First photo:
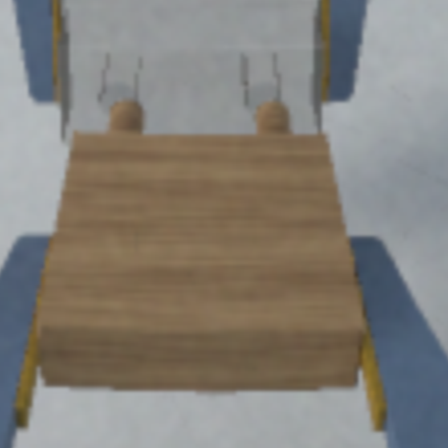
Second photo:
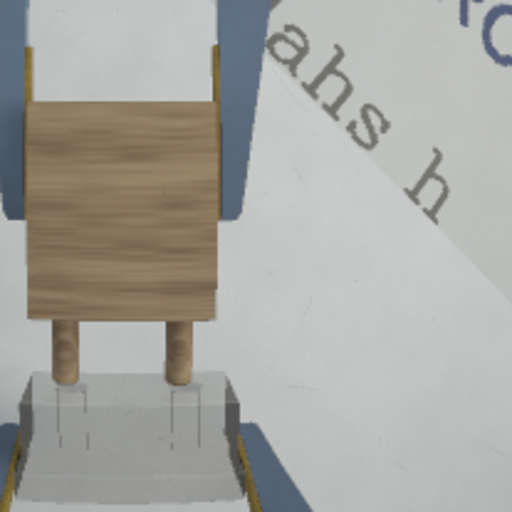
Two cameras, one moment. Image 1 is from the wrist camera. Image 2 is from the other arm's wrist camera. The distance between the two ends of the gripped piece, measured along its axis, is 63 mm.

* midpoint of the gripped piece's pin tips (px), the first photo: (200, 113)
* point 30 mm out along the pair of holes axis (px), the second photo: (129, 257)
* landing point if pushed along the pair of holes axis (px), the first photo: (199, 112)

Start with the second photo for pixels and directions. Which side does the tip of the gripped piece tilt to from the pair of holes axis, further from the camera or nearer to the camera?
nearer
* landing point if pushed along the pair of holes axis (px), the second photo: (122, 383)

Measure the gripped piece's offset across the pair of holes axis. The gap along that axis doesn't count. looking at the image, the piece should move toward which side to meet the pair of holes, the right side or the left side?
the right side

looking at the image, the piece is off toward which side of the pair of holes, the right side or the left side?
the left side

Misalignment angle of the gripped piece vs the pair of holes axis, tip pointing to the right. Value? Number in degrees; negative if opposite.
0
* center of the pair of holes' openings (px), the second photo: (129, 387)

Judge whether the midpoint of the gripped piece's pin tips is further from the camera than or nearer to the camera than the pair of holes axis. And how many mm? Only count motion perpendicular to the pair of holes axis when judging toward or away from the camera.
2.5 mm further

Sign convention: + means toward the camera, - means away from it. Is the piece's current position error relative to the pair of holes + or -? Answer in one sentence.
The error is -.
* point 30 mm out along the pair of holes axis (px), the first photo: (189, 195)
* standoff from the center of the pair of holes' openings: 0.2 mm
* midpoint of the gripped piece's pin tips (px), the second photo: (122, 383)
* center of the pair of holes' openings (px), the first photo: (190, 100)
